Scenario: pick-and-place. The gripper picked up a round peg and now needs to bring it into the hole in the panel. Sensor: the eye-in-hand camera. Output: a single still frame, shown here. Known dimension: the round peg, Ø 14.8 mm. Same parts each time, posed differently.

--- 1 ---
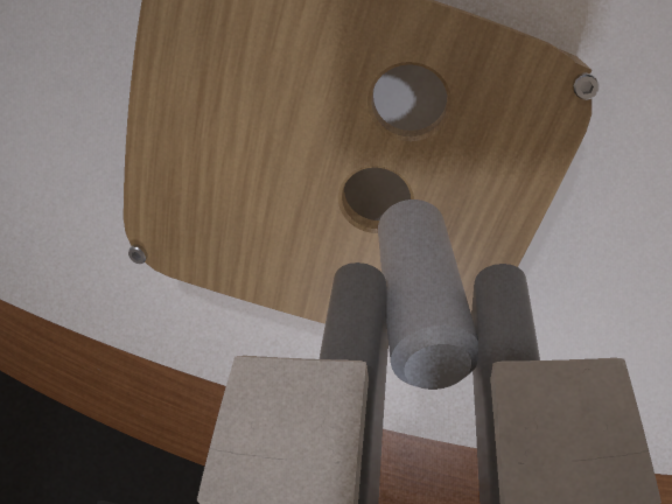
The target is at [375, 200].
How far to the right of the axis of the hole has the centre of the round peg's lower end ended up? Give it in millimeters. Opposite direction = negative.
+9

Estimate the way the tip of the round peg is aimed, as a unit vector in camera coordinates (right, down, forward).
[-0.14, -0.55, 0.82]

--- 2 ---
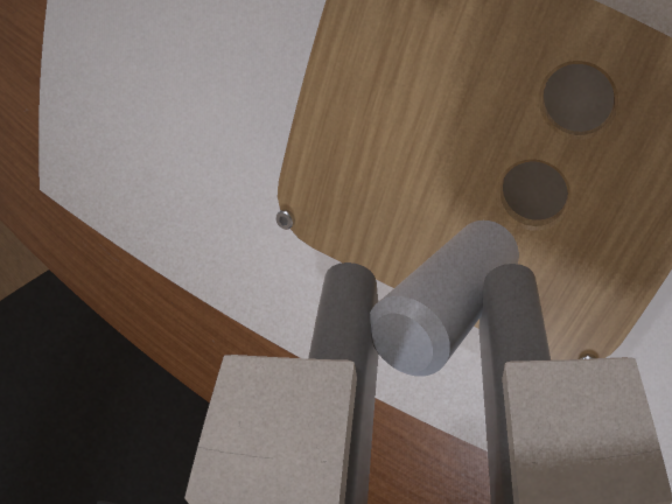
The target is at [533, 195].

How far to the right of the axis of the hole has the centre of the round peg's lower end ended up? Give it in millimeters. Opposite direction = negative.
-5

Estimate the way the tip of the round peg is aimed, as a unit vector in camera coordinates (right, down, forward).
[0.40, -0.33, 0.85]

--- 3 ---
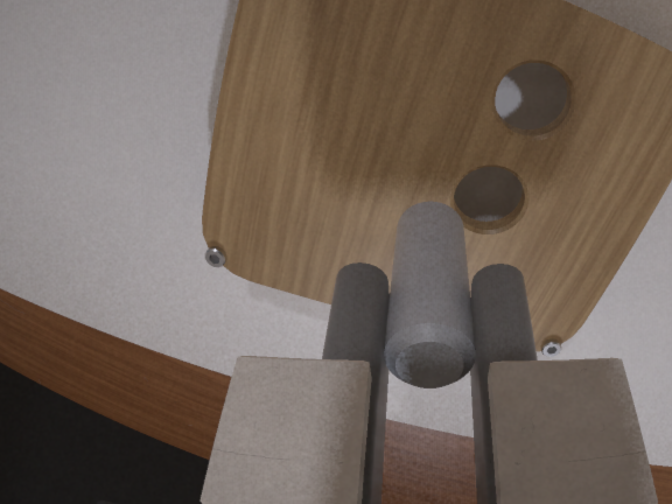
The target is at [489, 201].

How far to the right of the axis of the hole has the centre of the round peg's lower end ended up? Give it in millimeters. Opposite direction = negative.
-14

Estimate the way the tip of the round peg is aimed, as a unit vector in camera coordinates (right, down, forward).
[-0.01, -0.53, 0.85]

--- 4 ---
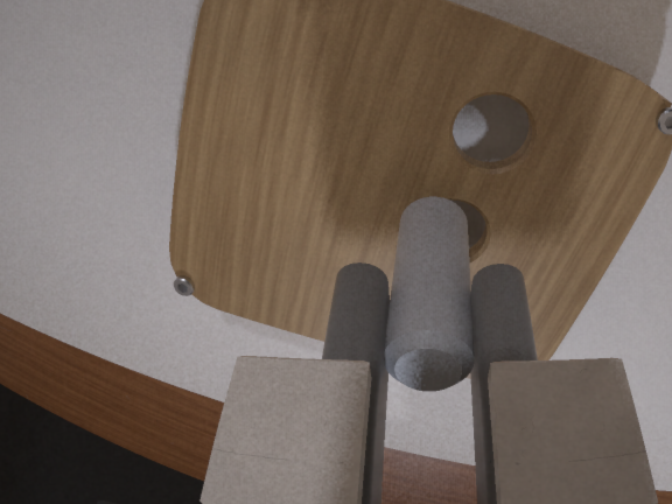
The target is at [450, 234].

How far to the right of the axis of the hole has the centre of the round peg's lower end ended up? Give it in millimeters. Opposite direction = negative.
-4

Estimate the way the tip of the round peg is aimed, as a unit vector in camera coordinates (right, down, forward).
[0.01, -0.58, 0.81]

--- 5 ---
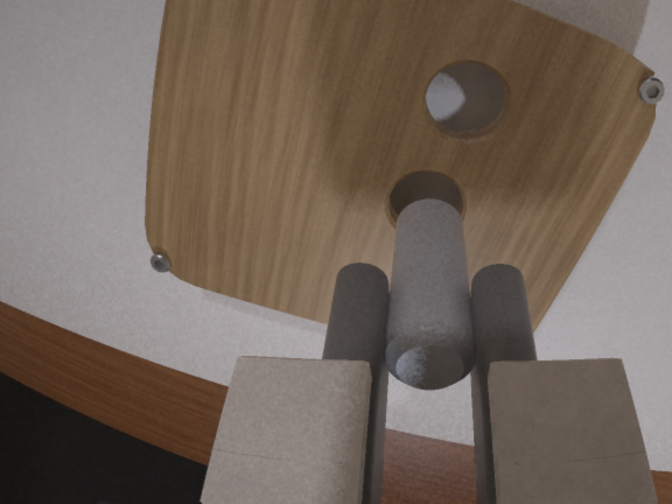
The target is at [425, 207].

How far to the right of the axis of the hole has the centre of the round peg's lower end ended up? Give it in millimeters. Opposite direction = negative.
+1

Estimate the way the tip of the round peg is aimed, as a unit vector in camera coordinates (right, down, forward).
[-0.01, -0.56, 0.83]
